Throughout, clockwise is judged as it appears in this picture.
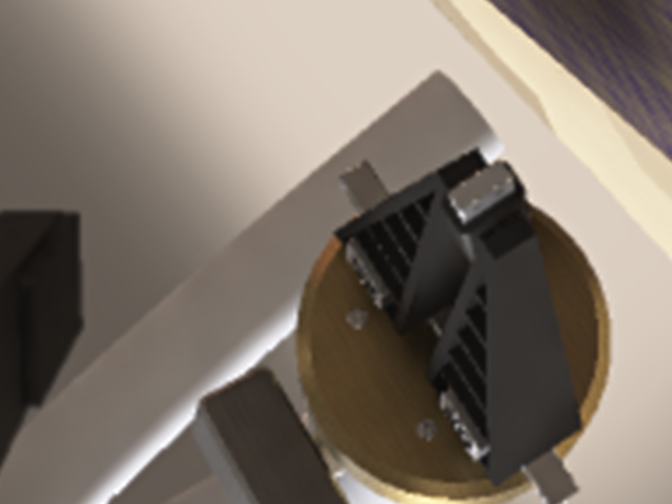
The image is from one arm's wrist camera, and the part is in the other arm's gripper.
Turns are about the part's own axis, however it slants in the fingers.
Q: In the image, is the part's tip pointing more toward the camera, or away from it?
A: Toward

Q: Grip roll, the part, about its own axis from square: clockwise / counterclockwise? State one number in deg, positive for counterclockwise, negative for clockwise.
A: 0.0
